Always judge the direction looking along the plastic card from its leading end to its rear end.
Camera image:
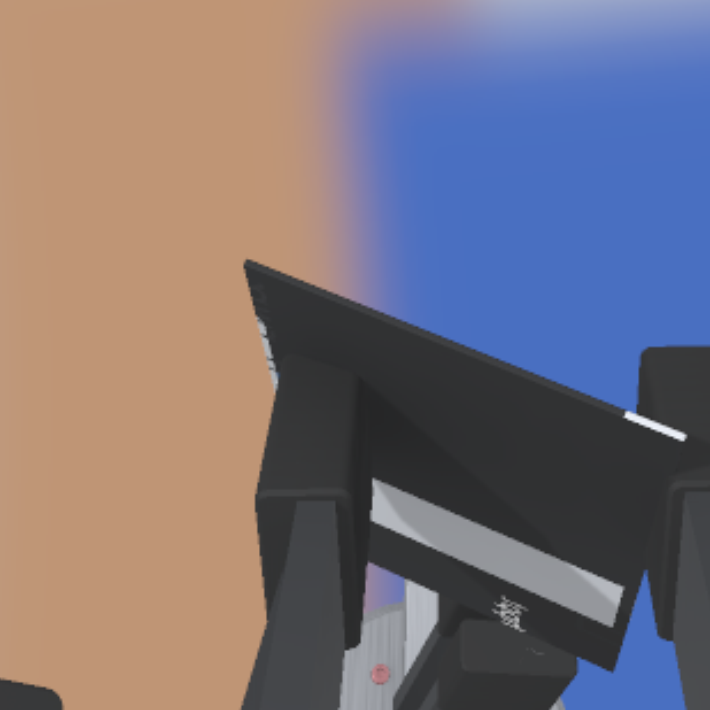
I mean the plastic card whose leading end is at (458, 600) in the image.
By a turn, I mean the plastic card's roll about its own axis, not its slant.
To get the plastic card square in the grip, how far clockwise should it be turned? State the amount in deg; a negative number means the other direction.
24.8
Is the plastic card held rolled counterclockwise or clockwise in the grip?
Counterclockwise
